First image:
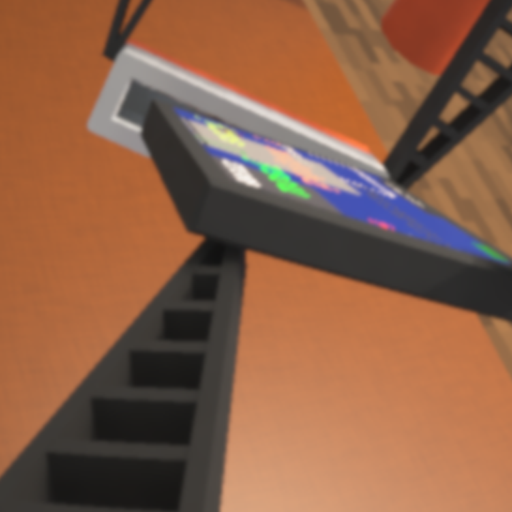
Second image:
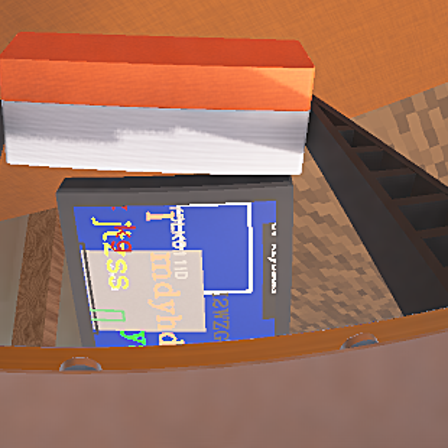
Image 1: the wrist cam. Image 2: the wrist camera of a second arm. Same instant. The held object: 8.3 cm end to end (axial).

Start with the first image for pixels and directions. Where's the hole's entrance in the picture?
[240, 152]
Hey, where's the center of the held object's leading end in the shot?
[267, 156]
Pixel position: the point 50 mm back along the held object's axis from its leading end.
[325, 208]
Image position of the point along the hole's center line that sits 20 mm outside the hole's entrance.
[244, 172]
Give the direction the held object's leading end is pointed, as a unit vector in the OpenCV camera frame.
[-0.29, -0.13, 0.95]
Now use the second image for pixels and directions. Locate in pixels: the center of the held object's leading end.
[173, 181]
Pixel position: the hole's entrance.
[154, 151]
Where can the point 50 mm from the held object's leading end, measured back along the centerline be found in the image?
[183, 324]
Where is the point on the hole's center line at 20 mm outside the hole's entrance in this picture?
[151, 212]
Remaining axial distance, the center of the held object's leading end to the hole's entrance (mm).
7.2 mm
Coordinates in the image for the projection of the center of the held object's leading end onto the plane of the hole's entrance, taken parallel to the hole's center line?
[174, 157]
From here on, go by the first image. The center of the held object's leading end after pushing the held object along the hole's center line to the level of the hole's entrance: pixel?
[264, 149]
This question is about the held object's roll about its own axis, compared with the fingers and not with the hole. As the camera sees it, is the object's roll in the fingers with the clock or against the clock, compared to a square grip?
with the clock
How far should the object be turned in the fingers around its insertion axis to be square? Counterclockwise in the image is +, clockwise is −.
21°
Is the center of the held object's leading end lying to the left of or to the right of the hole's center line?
right
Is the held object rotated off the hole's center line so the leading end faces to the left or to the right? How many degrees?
left, 8 degrees
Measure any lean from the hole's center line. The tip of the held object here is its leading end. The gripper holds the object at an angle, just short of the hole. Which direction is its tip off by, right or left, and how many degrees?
Left, 8 degrees
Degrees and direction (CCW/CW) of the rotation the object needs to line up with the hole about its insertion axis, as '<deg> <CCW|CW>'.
5 CW
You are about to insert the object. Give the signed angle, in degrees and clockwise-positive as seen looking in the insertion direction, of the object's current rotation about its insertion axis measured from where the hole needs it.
-5°
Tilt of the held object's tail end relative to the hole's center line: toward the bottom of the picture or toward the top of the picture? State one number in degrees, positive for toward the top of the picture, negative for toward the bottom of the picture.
2
